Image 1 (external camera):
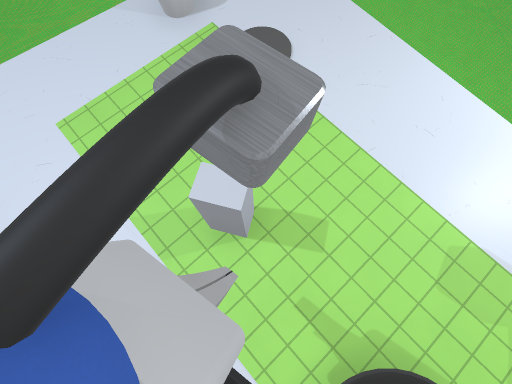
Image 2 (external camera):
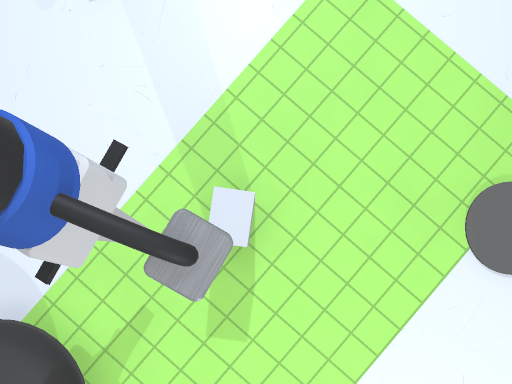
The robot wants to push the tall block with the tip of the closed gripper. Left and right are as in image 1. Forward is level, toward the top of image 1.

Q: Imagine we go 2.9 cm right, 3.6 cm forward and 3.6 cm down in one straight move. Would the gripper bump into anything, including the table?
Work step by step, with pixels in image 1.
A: Path of the gripper's tip: [228, 277] to [263, 240]
Height above the table: 9.9 cm to 6.3 cm
Nothing is in the way.
Answer: No.
